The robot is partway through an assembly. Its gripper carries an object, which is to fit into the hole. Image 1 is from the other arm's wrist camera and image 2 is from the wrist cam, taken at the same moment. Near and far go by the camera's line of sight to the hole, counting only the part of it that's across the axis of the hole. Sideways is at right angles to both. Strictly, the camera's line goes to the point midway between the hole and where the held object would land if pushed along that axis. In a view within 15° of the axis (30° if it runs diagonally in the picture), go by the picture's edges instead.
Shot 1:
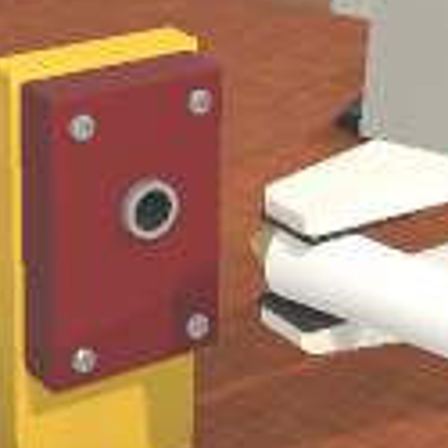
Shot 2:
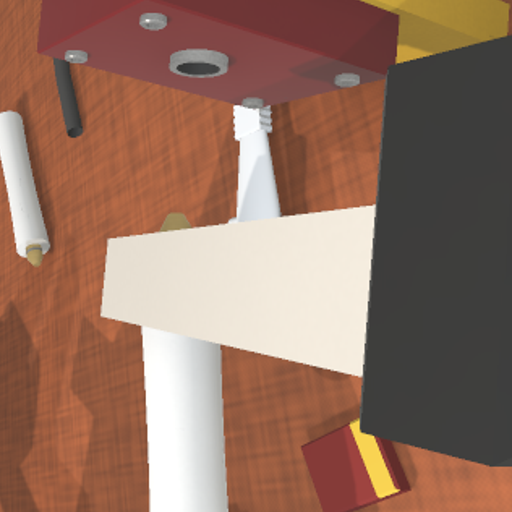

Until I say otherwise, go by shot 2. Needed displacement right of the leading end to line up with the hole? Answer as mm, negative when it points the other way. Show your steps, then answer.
Leading end at (175, 215), hole at (198, 68)
Gap along the axis ≈ 26.9 mm
Pushed straight in, it lands at (189, 60)
Its miss has a component of 9.0 px left
Scale that way ≈ 5.83 px/mm
Offset = 9.0 / 5.83 = 1.5 mm
Answer: 1.5

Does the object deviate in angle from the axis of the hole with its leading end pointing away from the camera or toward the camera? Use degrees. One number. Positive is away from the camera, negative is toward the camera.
10

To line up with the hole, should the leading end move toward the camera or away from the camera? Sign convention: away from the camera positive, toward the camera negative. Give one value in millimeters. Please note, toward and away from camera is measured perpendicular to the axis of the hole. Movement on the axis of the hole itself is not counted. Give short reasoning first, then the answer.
Shot 2: leading end at (175, 215), hole at (198, 68)
Shot 1: leading end at (255, 240), hole at (153, 210)
Let g be the gap along the axis, d the offset away from shot 2's camera, and s the offset to the right in shot 2
s ≈ -1.5 mm
In shot 2 it looks 24.4 mm out along the axis: 0.95 g + 0.3 d = 24.4
In shot 1 it looks -4.6 mm across the axis (down is positive): 0.97 d + 0.25 s = -4.6
Solving: g = 27.1 mm, d = -4.4 mm
Answer: 4.4

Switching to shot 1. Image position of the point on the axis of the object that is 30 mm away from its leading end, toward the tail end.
(406, 297)

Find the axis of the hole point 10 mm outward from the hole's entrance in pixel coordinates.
(184, 230)

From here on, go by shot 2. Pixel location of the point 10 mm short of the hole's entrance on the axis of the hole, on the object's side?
(192, 124)

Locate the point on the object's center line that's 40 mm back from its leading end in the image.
(186, 459)

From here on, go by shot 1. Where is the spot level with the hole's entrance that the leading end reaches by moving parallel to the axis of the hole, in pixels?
(165, 186)

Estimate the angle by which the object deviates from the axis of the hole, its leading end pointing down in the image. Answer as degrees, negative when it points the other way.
8
